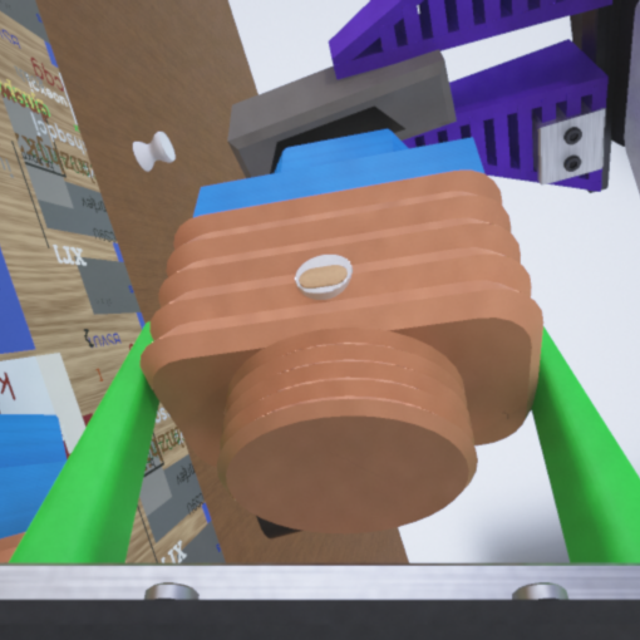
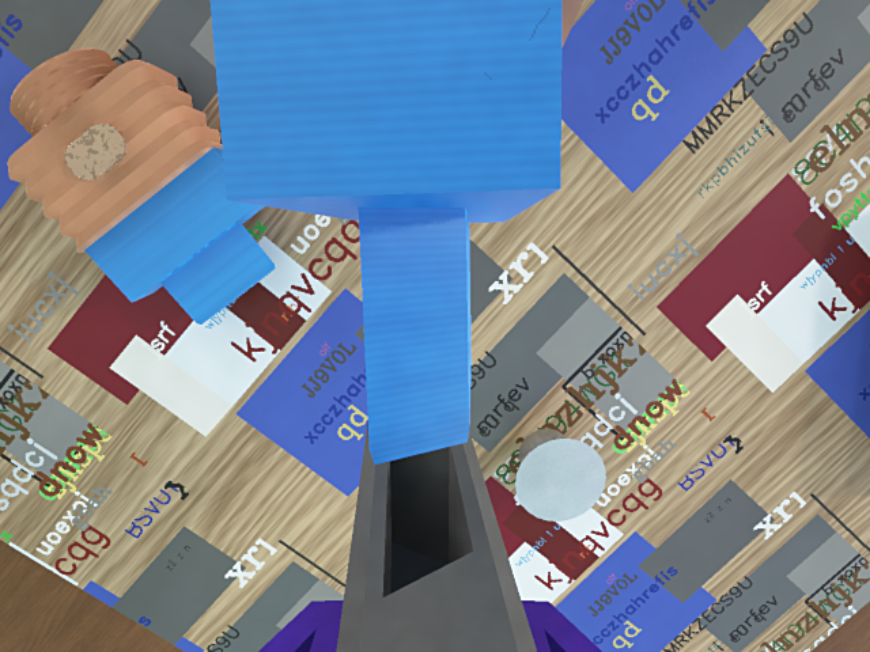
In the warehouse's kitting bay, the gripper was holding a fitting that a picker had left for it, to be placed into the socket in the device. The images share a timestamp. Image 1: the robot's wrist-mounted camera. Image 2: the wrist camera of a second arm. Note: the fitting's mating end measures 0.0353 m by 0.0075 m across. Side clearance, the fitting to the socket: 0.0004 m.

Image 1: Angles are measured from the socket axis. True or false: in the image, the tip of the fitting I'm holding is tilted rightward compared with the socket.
True

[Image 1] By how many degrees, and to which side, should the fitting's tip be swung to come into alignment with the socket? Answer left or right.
3.8 degrees, left

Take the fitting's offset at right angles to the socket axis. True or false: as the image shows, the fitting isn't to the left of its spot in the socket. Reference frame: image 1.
True

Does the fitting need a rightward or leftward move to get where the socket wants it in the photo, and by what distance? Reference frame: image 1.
Leftward, 1.6 mm

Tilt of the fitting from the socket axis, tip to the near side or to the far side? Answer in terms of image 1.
near side

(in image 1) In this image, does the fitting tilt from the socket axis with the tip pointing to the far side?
no

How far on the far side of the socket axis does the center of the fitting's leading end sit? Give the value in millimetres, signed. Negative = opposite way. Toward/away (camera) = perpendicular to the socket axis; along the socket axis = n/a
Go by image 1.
-1.6

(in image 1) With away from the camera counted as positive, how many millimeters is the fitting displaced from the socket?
-1.6 mm

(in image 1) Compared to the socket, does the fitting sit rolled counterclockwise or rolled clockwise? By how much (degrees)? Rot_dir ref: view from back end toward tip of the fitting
7.7° clockwise

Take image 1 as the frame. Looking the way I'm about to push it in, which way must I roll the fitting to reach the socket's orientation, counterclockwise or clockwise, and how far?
Counterclockwise, 7.7°.
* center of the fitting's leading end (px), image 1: (339, 152)
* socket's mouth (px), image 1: (330, 139)
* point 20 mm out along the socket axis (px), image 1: (336, 180)
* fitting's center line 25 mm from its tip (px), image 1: (340, 215)
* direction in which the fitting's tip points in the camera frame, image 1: [0.00, -0.75, 0.66]
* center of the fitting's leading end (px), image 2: (435, 402)
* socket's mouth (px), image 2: (423, 485)
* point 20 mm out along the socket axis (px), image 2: (422, 314)
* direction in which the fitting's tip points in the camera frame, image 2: [0.03, 0.99, 0.16]
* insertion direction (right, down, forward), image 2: [0.00, 0.97, 0.23]
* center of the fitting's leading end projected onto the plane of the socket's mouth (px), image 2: (435, 493)
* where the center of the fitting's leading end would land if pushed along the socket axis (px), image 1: (336, 132)
